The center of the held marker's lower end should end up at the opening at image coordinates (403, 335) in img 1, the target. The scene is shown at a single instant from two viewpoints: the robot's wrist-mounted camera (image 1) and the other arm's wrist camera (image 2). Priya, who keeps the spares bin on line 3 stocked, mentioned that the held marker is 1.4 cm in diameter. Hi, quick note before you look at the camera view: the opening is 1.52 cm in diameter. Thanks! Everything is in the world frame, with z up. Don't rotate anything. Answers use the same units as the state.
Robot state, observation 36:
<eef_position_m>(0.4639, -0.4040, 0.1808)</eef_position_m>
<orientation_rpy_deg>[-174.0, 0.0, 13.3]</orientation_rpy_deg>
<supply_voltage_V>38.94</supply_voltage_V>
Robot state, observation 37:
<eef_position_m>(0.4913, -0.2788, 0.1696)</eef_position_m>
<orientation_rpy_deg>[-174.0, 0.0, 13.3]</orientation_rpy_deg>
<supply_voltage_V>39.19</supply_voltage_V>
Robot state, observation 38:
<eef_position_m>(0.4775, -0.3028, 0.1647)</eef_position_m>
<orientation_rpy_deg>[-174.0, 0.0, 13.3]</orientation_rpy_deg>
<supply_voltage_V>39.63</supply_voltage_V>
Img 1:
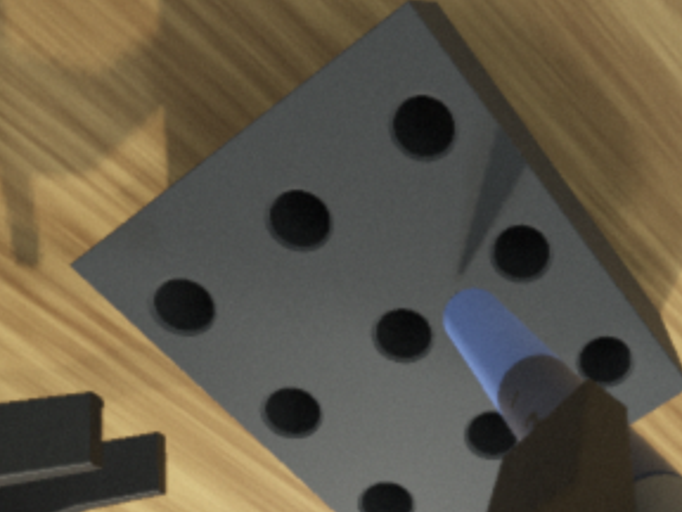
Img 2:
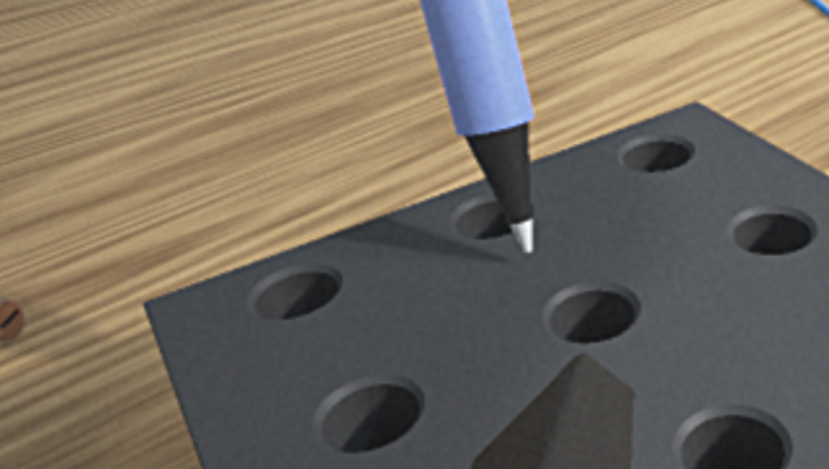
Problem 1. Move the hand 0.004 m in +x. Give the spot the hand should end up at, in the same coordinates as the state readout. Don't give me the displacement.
(0.4815, -0.3028, 0.1647)
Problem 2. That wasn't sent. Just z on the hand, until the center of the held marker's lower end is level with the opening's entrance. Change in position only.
(0.0000, 0.0000, -0.0030)
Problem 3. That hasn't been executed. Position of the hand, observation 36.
(0.4639, -0.4040, 0.1808)
